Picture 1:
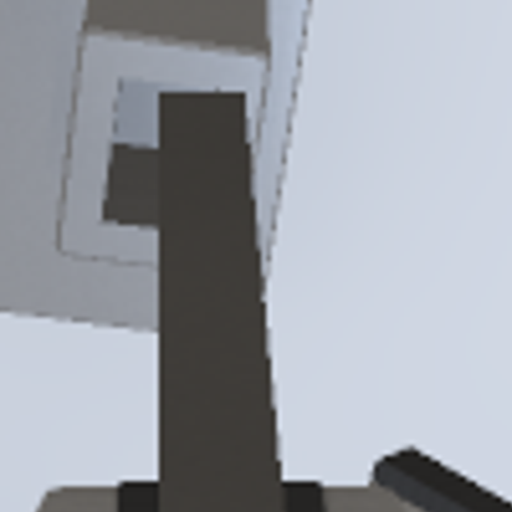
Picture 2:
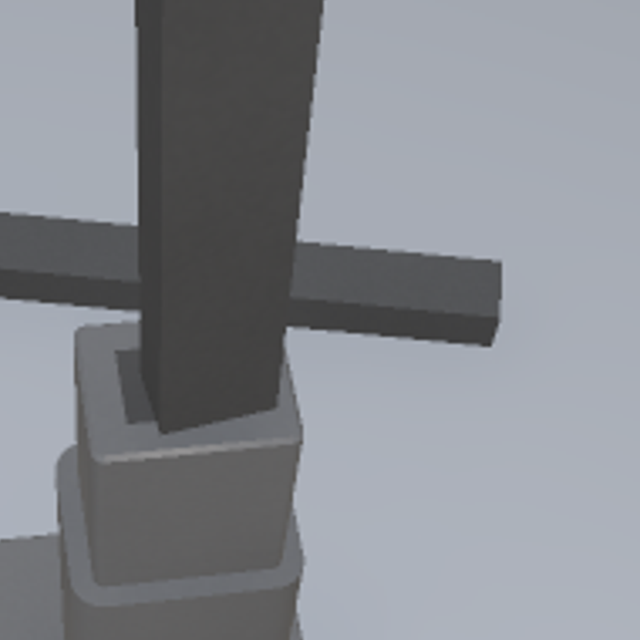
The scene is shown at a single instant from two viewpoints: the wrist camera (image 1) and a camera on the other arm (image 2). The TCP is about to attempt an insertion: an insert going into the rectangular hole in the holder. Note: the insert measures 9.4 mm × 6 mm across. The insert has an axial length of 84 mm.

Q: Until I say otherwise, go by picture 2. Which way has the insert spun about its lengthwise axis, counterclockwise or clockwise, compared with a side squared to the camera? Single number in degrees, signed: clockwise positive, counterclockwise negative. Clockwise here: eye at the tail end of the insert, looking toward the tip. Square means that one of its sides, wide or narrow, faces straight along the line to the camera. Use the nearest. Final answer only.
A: -18
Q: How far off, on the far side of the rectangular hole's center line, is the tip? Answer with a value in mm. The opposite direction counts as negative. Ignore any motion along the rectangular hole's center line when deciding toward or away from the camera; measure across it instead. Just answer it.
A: -2
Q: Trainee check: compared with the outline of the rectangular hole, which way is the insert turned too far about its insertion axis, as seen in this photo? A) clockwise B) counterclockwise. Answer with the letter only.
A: B
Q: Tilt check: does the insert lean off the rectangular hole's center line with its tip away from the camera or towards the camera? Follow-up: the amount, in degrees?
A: 2° away
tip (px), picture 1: [200, 155]
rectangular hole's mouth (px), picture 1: [161, 157]
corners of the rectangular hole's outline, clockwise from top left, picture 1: [119, 77], [222, 91], [201, 235], [101, 221]
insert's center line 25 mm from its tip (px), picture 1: [207, 295]
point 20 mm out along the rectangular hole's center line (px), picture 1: [152, 255]
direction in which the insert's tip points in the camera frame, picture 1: [0.00, -0.47, 0.89]
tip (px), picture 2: [208, 391]
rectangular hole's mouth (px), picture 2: [187, 380]
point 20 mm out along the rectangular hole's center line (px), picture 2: [199, 204]
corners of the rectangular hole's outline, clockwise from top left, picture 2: [114, 350], [245, 338], [260, 411], [126, 424]
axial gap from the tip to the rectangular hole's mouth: 2 mm
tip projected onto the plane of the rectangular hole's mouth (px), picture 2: [206, 406]
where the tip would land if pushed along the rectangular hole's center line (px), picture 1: [201, 146]
